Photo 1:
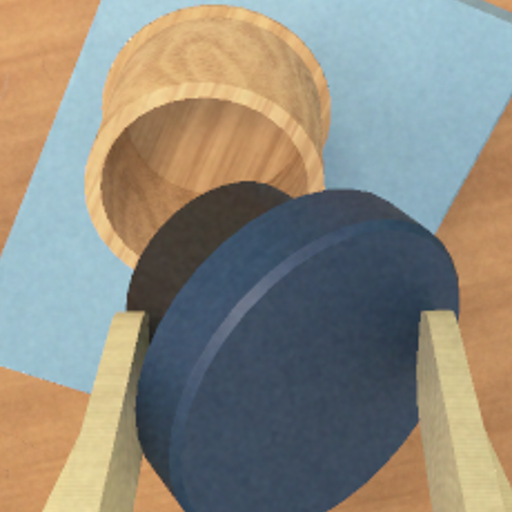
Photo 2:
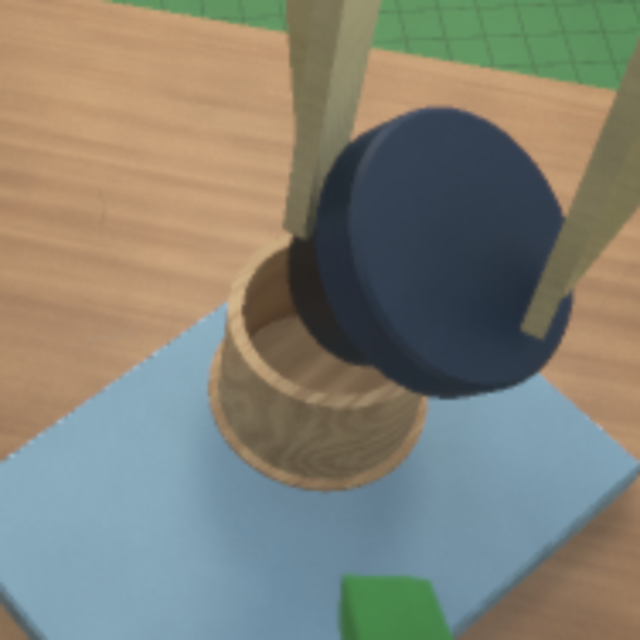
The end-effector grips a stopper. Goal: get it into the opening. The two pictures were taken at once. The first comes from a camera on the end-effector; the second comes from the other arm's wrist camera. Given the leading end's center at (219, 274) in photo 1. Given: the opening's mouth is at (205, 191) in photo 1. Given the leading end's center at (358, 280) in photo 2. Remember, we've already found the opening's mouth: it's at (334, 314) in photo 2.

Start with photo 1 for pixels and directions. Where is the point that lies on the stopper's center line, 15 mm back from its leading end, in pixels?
(276, 329)
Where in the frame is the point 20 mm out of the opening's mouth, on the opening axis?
(194, 263)
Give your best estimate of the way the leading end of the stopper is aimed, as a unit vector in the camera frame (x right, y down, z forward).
[-0.62, -0.34, 0.71]
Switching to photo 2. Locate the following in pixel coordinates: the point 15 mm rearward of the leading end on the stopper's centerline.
(415, 262)
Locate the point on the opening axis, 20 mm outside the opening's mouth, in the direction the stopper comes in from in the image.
(348, 252)
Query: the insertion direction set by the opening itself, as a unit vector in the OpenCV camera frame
[0.01, 0.60, 0.80]
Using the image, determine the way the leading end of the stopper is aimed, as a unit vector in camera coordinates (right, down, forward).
[-0.48, 0.25, 0.84]
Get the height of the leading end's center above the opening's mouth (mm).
18.1
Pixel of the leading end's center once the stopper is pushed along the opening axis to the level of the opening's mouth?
(345, 335)
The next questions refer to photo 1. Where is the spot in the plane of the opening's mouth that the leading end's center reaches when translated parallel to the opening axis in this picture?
(226, 208)
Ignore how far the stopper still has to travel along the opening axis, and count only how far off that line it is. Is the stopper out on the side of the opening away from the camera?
Yes
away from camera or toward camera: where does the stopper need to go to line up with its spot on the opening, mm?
toward camera, 2.7 mm
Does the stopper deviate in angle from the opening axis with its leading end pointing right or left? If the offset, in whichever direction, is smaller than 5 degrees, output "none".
Left
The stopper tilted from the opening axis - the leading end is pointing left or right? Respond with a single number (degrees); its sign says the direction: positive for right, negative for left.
-35
